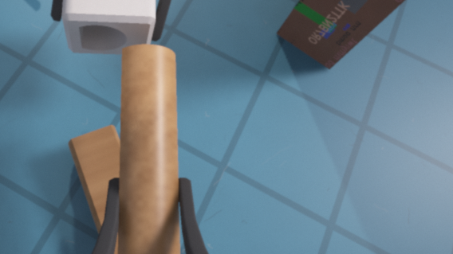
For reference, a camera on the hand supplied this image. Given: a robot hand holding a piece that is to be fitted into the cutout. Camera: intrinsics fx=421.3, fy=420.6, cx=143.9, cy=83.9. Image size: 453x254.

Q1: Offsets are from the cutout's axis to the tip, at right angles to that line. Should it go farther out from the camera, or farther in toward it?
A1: Farther out from the camera, 5.4 mm.
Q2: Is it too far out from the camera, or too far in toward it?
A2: Too far in toward the camera, 5.4 mm.
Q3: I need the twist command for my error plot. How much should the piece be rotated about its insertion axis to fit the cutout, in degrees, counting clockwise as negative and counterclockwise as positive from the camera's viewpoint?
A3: -18°
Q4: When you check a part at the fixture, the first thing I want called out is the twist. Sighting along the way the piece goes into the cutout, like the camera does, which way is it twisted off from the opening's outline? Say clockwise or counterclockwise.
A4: counterclockwise
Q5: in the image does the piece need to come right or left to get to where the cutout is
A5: left
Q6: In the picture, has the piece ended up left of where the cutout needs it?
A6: No
